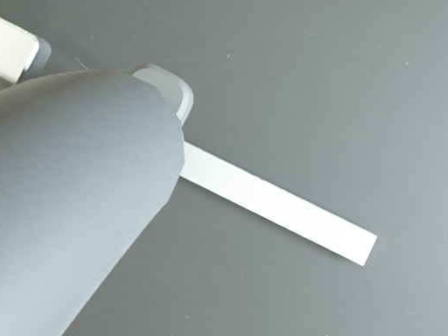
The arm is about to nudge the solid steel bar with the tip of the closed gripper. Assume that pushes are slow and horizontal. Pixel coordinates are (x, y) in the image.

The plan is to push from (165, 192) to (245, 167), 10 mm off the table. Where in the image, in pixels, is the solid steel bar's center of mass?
(272, 202)

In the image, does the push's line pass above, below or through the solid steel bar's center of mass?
Above it

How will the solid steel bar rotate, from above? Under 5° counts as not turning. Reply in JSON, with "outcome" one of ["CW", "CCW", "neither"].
{"outcome": "CW"}
